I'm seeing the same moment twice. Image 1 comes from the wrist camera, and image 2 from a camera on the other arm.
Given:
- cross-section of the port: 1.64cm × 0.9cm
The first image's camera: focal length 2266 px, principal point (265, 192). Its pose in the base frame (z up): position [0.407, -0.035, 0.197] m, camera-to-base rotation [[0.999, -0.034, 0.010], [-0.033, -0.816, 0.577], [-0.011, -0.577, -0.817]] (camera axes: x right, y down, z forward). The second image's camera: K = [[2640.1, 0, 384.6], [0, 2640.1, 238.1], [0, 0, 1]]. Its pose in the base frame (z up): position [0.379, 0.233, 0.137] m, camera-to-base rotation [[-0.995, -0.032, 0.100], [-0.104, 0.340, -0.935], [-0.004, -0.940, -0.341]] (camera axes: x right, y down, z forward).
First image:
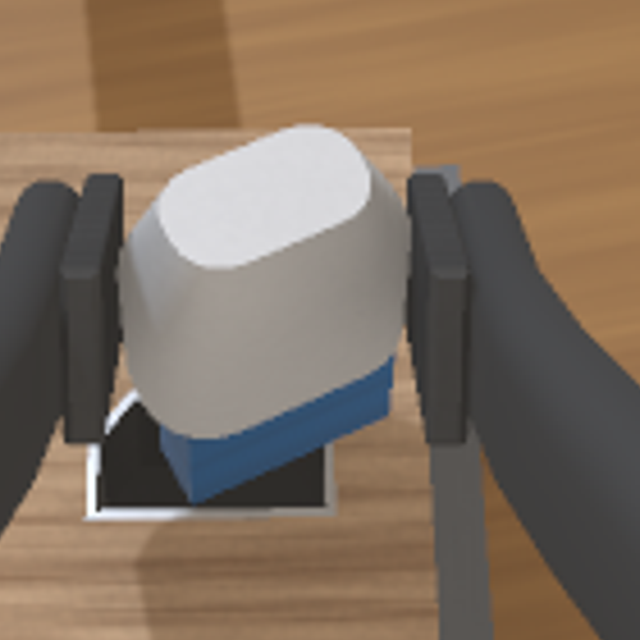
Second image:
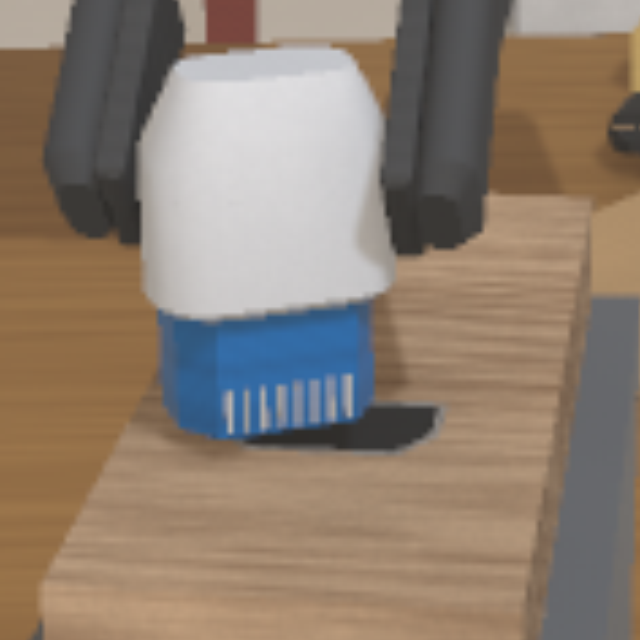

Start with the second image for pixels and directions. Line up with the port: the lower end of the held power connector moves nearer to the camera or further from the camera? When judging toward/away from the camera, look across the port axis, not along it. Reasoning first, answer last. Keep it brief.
The second image: tip at (274, 411), port at (328, 424)
The first image: tip at (265, 415), port at (211, 453)
Let g be the gap along the axis, d the offset away from the second image's camera, and s the offset to the right in the second image
s ≈ -4.2 mm
In the second image it looks 1.1 mm out along the axis: 0.91 g + 0.41 d = 1.1
In the first image it looks 2.5 mm out along the axis: 0.48 g - 0.87 d - 0.09 s = 2.5
Solving: g = 1.8 mm, d = -1.4 mm
Final answer: Further
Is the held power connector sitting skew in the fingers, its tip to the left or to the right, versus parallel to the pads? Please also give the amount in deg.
0 degrees
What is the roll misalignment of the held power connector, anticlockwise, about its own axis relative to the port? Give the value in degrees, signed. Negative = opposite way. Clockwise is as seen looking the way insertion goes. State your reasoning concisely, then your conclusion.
Across its tip, its midline runs from (175, 425) to (370, 397)
Matched to the port, that would run from (174, 407) to (374, 415)
So it's rolled about 26° anticlockwise
Final answer: +26
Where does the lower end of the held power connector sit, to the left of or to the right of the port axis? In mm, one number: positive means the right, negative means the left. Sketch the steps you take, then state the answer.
Tip at (274, 411), port at (328, 424)
Gap along the axis ≈ 1.8 mm
Pushed straight in, it lands at (274, 433)
Its miss has a component of 54.2 px to the left
Scale that way ≈ 12.76 px/mm
Offset = 54.2 / 12.76 = 4.2 mm
Final answer: -4.2
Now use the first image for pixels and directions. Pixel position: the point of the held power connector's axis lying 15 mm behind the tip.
(265, 305)
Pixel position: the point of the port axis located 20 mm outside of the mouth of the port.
(201, 305)
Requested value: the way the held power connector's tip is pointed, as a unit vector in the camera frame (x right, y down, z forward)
[0.00, 0.57, 0.82]
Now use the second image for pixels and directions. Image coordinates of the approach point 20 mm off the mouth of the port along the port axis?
(325, 184)
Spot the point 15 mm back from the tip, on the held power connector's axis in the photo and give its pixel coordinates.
(268, 229)
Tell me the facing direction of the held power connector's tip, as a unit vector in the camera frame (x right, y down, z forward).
[0.01, 0.94, 0.33]
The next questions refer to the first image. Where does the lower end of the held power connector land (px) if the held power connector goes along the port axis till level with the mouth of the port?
(265, 427)
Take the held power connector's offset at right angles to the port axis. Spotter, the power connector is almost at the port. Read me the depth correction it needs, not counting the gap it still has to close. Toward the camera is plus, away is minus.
+1.9 mm
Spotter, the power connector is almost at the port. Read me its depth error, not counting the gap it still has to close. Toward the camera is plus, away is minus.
-1.9 mm
